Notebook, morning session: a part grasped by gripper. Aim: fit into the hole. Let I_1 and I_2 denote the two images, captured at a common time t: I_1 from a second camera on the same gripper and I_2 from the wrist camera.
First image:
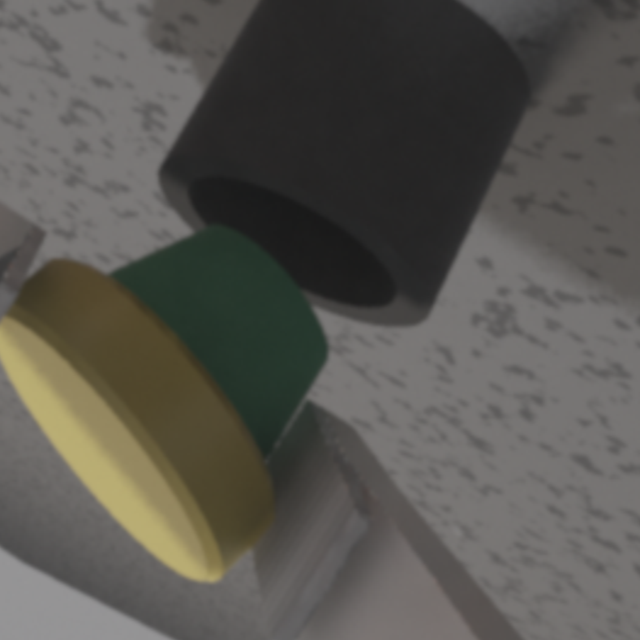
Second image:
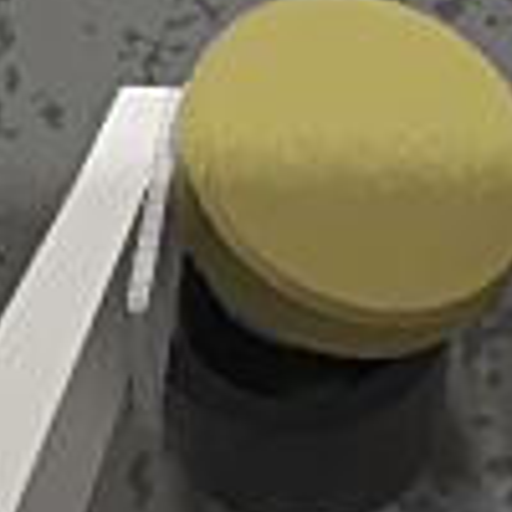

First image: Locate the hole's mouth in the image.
(289, 244)
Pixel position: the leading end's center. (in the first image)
(262, 296)
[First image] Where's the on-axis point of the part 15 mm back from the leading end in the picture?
(157, 389)
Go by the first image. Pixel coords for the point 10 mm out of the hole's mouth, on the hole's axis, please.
(245, 324)
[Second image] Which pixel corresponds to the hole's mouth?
(296, 290)
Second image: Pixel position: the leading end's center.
(292, 259)
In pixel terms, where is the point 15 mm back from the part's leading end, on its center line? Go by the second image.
(341, 190)
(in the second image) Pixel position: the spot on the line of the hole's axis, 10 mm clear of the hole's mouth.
(293, 242)
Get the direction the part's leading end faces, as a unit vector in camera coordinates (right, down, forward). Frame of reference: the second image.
[-0.33, 0.59, 0.74]
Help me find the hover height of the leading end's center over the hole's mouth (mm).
6.5 mm
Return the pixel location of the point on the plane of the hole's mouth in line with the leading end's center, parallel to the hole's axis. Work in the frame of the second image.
(294, 290)
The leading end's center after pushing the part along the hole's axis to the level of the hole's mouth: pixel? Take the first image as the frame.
(290, 244)
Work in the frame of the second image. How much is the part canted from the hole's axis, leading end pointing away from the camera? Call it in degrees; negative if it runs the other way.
3
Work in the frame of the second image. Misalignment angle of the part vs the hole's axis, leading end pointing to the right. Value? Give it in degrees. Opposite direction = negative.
-19
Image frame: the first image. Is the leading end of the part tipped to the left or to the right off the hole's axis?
right
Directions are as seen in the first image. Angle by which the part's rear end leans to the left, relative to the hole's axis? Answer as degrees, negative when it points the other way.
19
